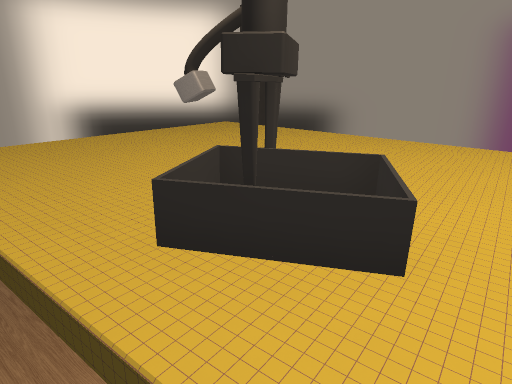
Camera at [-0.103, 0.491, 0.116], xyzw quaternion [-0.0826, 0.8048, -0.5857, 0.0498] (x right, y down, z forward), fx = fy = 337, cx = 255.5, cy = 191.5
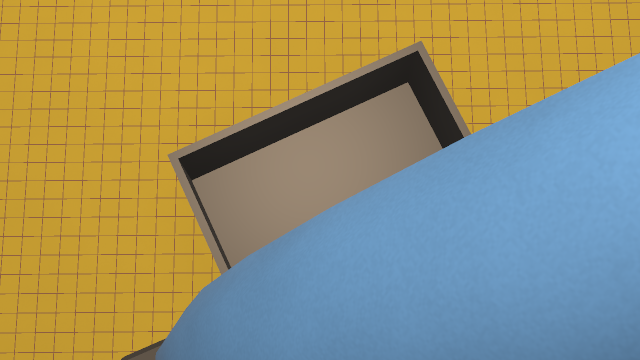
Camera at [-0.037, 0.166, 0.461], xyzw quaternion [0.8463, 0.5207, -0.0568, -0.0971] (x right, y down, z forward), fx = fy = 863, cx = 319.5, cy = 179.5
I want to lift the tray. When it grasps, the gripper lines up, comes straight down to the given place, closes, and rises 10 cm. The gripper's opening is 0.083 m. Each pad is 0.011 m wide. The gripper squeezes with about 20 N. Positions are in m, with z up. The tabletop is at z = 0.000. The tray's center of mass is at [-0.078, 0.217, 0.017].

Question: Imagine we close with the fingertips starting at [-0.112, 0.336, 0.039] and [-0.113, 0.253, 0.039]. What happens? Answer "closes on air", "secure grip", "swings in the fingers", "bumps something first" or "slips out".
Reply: secure grip
